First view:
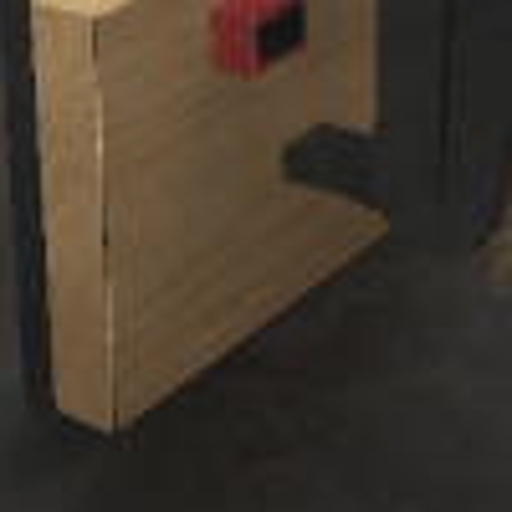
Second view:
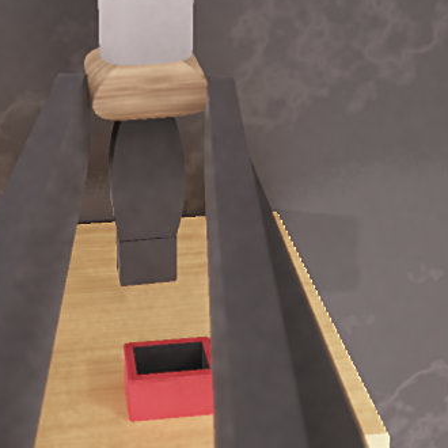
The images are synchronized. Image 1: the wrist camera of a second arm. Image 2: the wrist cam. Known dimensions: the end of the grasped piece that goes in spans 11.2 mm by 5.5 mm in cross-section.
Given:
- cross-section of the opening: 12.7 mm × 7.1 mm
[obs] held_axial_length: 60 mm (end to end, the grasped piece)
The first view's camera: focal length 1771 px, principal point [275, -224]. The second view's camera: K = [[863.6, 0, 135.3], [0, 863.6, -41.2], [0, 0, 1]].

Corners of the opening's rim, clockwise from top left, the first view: [256, 26], [303, 2], [304, 42], [257, 67]
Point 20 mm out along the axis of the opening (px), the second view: [171, 258]
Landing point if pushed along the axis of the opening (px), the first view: [290, 146]
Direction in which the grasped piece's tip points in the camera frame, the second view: [0.01, 0.96, 0.29]

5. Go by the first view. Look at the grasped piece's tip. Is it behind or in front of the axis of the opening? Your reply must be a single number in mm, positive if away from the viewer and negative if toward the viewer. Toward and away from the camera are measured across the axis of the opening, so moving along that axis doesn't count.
11.3

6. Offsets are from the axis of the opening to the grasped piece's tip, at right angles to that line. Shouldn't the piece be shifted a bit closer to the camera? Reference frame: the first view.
Yes
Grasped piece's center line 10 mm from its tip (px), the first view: [352, 163]
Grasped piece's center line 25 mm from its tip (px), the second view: [146, 162]
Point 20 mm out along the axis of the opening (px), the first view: [384, 60]
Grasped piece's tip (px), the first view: [301, 150]
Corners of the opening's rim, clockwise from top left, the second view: [132, 346], [202, 341], [210, 369], [136, 375]
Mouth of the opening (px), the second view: [170, 357]
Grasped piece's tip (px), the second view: [146, 275]

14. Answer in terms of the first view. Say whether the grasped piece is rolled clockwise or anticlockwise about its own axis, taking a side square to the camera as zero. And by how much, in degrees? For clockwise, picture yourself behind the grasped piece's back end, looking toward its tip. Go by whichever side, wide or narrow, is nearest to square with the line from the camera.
Hard to tell from this view: somewhere between 25° anticlockwise and 56° anticlockwise. A closer look or another angle would help.
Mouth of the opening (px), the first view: [280, 34]
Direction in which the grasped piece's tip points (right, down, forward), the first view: [-0.81, -0.09, 0.58]

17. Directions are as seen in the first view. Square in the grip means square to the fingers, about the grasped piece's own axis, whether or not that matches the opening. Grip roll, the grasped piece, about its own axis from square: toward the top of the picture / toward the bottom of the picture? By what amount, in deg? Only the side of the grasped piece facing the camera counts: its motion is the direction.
11° down
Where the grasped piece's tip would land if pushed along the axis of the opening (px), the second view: [146, 285]
